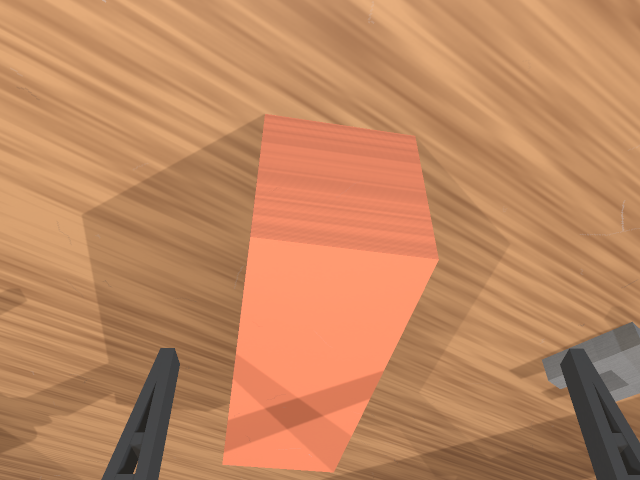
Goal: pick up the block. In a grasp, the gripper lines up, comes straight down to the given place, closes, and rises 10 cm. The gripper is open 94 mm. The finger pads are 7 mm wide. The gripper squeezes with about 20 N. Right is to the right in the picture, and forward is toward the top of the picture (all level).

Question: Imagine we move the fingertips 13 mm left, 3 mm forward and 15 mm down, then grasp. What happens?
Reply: It's held firmly, and lifts cleanly.

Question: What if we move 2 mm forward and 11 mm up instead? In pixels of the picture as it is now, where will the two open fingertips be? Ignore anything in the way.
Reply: (166, 393) and (582, 394)

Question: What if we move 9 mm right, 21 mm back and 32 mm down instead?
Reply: (238, 302) and (542, 303)

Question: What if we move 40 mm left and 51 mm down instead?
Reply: (76, 209) and (384, 210)
